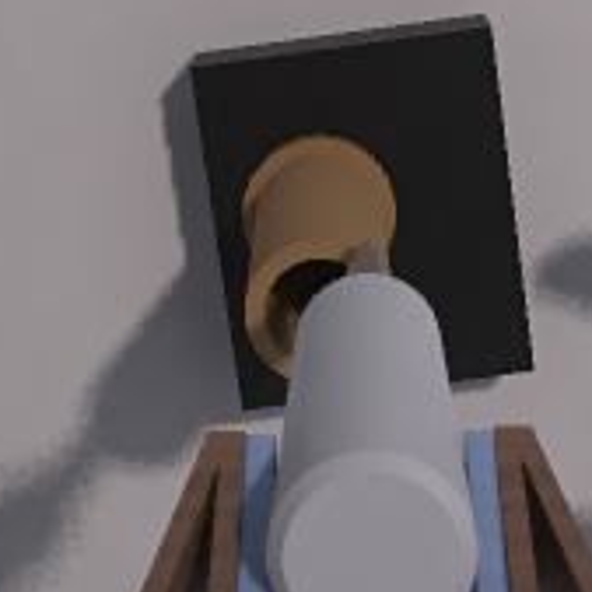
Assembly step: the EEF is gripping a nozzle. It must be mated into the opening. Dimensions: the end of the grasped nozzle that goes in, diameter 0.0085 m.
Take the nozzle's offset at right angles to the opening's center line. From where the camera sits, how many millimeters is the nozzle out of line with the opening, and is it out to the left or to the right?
5.6 mm, to the right
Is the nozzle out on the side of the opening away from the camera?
No
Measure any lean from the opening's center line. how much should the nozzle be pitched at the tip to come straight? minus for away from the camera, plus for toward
+4°
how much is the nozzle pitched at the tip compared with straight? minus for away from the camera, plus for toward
-4°
